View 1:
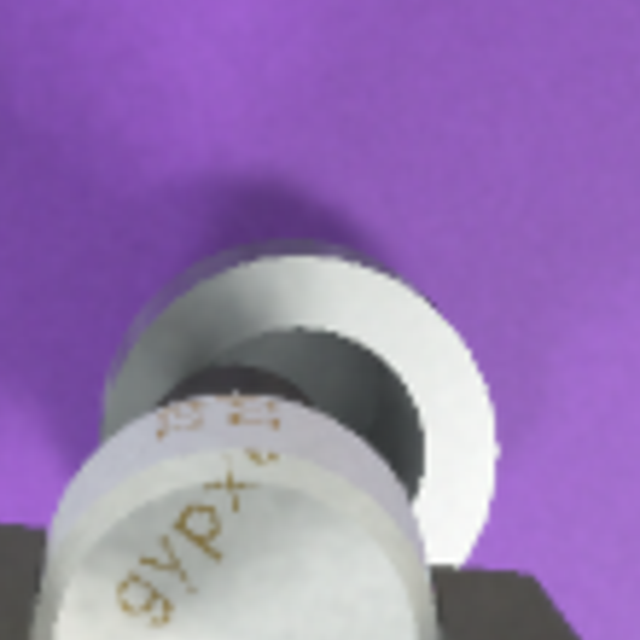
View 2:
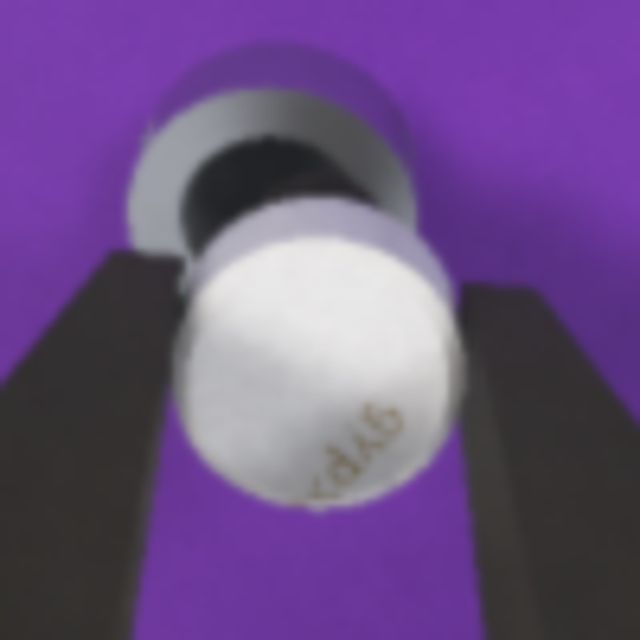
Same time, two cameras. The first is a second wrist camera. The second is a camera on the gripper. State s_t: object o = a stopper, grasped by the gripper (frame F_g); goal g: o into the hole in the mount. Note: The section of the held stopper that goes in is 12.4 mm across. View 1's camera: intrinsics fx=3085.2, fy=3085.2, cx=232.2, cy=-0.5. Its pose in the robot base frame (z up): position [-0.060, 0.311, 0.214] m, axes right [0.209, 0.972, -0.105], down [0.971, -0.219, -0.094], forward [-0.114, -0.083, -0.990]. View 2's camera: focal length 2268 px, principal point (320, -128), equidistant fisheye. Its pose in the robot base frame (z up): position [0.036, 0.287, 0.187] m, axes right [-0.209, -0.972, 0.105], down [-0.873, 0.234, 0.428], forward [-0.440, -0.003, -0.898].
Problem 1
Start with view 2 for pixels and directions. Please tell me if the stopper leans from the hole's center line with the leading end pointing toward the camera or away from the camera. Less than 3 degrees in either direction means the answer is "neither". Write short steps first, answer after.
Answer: If it were straight, the stopper would be seen about 28° from end-on
It's seen about 19° from end-on
Its tail end leans 28 - 19 = 9° toward the camera, so its leading end points away from the camera
Final answer: away
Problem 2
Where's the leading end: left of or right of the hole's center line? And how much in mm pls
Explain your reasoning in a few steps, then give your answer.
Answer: Leading end at (318, 239), hole at (271, 219)
Gap along the axis ≈ 2.3 mm
Pushed straight in, it lands at (319, 223)
Its miss has a component of 48.2 px right
Scale that way ≈ 14.17 px/mm
Offset = 48.2 / 14.17 = 3.4 mm
Final answer: right, 3.4 mm
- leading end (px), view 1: (235, 457)
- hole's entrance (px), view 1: (299, 453)
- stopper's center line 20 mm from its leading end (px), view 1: (235, 602)
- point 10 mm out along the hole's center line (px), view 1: (312, 490)
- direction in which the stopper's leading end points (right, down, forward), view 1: [0.00, -0.17, 0.98]
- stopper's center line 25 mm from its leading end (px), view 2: (317, 377)
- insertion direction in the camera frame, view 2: [0.05, -0.31, 0.95]
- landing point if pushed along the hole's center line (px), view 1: (233, 449)
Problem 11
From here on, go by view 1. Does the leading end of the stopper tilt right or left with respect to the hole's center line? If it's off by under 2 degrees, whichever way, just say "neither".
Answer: right
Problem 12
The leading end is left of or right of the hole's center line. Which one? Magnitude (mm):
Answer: left, 3.4 mm
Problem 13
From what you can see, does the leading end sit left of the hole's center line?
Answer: yes
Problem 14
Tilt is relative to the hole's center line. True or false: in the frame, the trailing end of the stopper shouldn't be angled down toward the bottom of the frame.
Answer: True
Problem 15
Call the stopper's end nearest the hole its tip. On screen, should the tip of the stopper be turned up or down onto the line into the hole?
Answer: down
